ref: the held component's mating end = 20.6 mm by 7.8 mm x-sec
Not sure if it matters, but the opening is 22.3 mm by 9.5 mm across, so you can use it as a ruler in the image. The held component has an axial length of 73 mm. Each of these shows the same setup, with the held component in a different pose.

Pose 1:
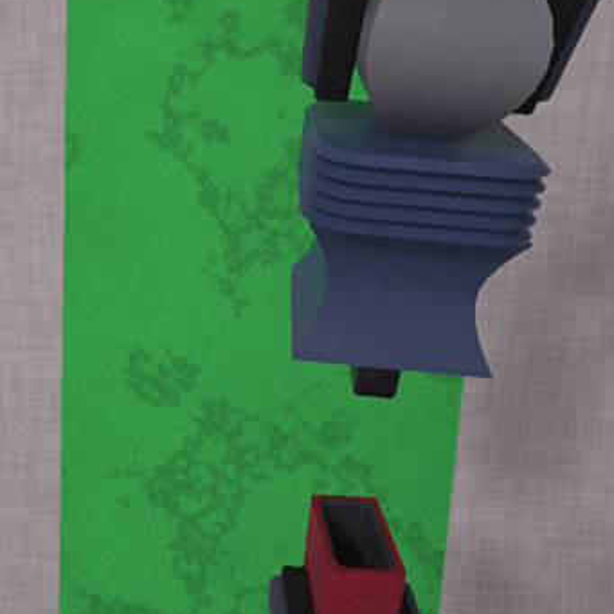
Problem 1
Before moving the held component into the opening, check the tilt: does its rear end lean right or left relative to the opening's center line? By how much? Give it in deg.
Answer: 3° right

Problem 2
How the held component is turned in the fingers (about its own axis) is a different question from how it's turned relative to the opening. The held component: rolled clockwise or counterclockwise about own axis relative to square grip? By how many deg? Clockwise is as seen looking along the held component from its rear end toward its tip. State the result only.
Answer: 0°

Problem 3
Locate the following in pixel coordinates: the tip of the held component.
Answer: (368, 368)

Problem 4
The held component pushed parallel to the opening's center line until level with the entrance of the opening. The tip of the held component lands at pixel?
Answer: (349, 507)

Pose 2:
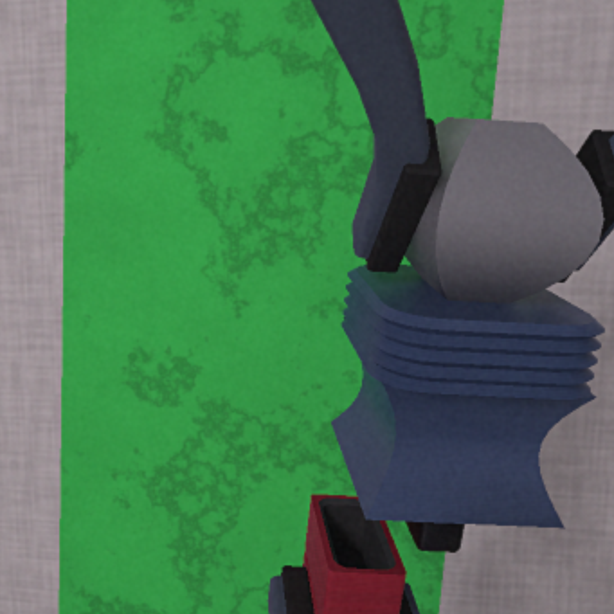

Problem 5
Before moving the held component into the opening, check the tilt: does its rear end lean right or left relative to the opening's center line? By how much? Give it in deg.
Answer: 0°

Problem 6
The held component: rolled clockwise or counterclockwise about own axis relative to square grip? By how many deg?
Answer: 0°

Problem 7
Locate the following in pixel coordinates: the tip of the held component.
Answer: (423, 521)

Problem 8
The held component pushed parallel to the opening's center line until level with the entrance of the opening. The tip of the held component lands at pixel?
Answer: (420, 538)

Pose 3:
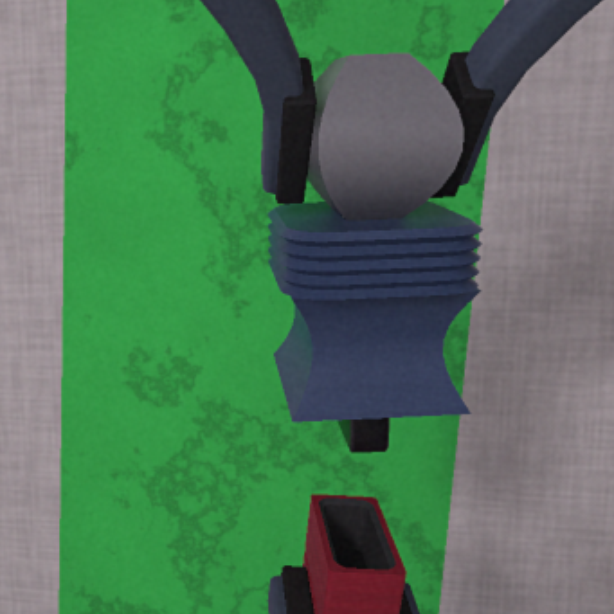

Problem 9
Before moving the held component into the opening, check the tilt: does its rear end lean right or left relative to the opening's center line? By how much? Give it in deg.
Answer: 6° left

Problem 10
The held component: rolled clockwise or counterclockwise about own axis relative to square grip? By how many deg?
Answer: 0°

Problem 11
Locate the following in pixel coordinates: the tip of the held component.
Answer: (359, 431)

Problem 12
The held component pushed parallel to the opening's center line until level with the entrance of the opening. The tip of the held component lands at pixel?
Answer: (351, 487)

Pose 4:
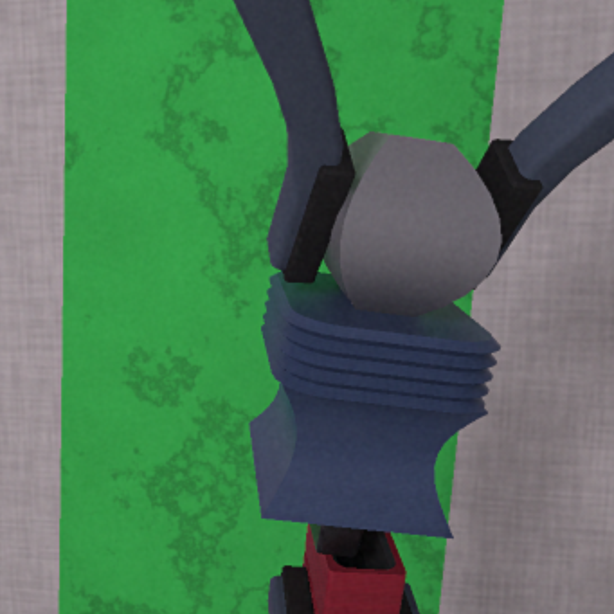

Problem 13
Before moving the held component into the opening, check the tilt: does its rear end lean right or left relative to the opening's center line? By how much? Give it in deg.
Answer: 4° right

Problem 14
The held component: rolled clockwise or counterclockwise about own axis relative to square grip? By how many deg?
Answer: 8° clockwise

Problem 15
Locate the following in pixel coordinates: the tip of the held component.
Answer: (328, 525)

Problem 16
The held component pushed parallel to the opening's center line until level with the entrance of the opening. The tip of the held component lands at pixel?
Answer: (327, 527)

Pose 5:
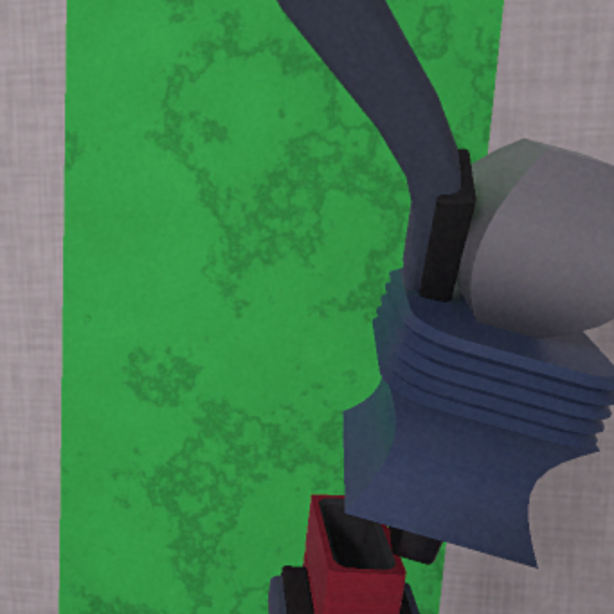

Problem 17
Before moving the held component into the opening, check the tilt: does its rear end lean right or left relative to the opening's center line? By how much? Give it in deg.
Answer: 11° right

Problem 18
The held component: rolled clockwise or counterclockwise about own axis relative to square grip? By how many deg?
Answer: 1° clockwise

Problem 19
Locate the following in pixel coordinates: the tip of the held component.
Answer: (407, 528)

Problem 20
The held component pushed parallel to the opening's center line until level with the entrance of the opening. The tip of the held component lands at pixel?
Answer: (406, 534)

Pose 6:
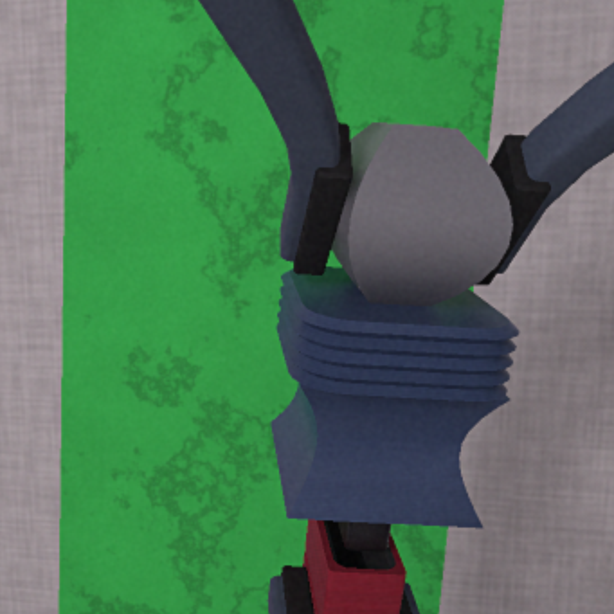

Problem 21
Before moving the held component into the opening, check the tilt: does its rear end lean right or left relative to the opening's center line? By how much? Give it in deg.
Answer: 0°

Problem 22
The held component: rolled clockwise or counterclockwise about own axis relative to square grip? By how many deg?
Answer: 0°

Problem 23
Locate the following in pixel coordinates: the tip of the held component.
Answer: (356, 521)

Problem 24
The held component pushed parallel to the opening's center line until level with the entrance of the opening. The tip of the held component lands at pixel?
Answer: (354, 530)

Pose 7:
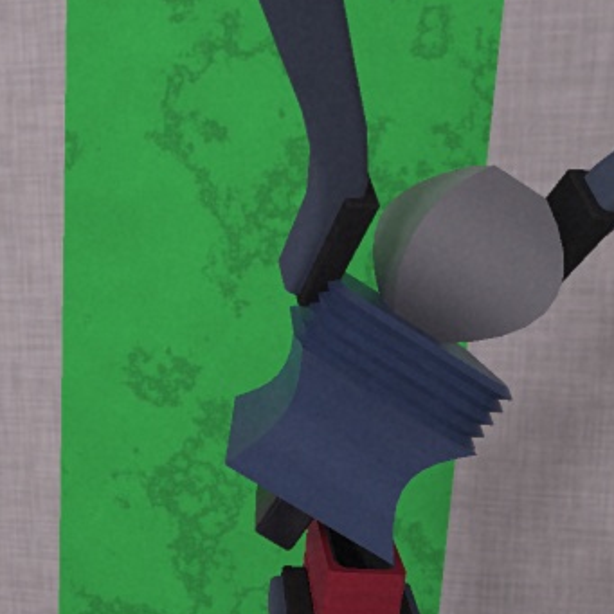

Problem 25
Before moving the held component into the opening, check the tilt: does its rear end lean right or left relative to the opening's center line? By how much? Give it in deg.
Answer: 27° right

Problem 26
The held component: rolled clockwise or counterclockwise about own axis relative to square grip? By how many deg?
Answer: 20° clockwise

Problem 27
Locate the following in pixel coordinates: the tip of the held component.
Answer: (271, 517)

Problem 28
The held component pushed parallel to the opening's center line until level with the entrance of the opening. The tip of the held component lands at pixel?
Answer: (270, 528)

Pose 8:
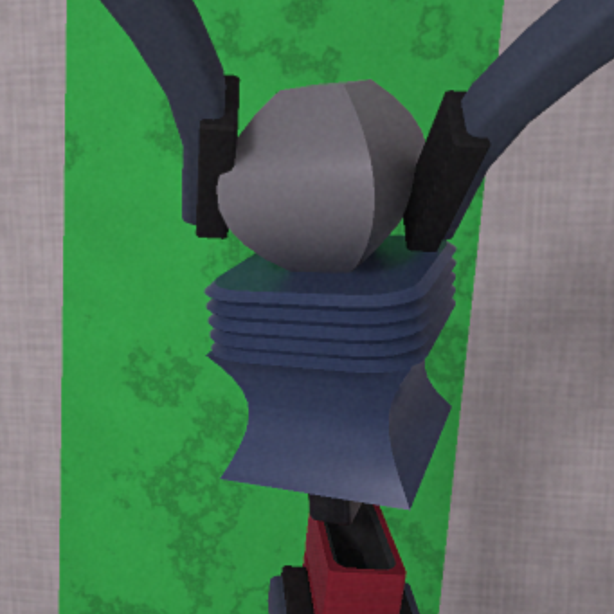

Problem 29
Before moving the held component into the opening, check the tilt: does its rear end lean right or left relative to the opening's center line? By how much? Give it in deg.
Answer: 9° left

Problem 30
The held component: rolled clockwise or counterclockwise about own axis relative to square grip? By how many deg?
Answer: 26° clockwise

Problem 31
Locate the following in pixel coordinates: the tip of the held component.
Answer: (345, 494)

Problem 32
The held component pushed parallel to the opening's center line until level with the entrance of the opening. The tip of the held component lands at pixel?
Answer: (340, 531)
